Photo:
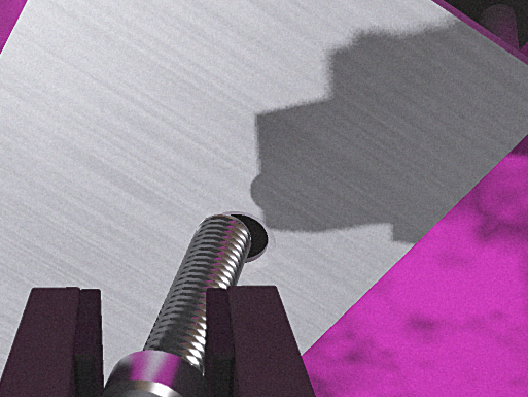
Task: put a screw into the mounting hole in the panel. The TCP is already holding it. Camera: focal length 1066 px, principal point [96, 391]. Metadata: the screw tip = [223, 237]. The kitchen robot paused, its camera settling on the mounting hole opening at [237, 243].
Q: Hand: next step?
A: Tilt the screw's rear end 5.0° right and 2.1° away from the camera, pivoting on its tip. Move the screw 0.002 m right and 0.009 m away from the camera. Then push it straight in.
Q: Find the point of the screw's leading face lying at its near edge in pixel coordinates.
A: [229, 214]
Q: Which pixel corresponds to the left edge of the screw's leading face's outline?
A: [197, 229]
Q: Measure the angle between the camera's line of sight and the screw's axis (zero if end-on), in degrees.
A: 34.9°
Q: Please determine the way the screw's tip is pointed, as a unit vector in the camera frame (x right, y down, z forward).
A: [0.30, -0.64, 0.71]
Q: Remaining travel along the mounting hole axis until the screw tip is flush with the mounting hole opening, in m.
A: 0.012 m
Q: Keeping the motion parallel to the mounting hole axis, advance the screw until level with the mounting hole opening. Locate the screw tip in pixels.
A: [235, 190]
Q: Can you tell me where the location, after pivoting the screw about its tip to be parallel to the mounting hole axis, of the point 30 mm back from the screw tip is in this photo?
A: [188, 385]
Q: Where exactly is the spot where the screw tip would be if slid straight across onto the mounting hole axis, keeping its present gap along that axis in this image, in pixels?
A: [226, 291]
